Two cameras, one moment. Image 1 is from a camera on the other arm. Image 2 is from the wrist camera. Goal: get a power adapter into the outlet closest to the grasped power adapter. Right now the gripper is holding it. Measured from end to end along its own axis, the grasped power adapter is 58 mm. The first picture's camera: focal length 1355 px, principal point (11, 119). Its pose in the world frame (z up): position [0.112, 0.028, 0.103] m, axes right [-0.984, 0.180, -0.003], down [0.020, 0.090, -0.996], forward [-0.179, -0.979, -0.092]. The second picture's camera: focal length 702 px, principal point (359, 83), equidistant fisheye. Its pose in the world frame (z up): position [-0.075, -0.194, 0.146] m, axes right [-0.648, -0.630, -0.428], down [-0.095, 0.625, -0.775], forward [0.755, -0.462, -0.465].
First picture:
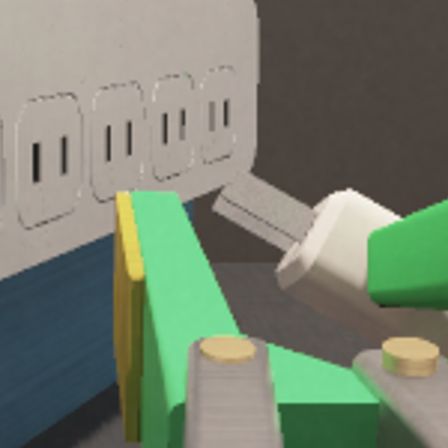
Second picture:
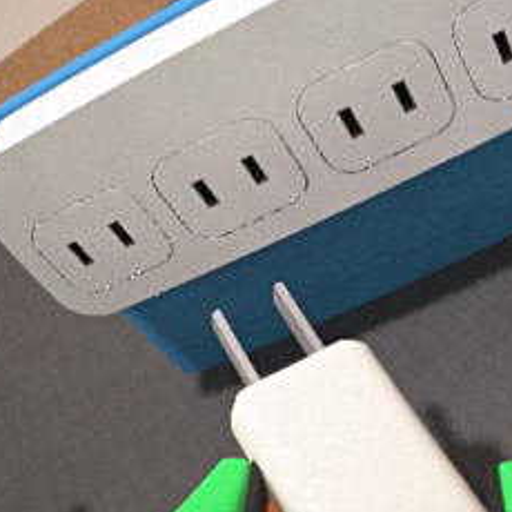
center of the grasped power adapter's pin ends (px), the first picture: (224, 189)
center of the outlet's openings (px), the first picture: (50, 159)
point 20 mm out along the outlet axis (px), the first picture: (145, 164)
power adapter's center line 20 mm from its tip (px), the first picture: (318, 243)
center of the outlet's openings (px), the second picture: (230, 182)
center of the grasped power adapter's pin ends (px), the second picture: (246, 304)
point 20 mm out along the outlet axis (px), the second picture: (229, 239)
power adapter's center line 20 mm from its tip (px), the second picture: (301, 394)
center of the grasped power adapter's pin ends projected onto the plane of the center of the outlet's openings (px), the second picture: (244, 192)
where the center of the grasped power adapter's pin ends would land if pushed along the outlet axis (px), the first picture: (53, 178)
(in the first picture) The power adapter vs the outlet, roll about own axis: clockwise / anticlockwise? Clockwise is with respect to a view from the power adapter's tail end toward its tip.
clockwise
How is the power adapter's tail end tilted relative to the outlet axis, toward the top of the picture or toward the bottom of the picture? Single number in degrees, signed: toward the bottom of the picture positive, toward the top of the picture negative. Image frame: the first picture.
27
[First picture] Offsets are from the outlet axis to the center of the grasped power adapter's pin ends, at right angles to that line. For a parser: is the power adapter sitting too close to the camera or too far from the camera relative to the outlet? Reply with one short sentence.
It is too far from the camera.
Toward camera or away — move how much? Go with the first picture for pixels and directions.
2 mm toward the camera.
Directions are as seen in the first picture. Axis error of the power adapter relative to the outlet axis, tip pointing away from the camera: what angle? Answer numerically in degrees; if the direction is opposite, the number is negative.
-20
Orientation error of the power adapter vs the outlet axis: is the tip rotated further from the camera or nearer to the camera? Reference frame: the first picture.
nearer
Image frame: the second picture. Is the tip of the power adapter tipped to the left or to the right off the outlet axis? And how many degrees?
left, 27°
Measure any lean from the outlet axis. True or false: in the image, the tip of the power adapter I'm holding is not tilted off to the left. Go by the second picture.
False
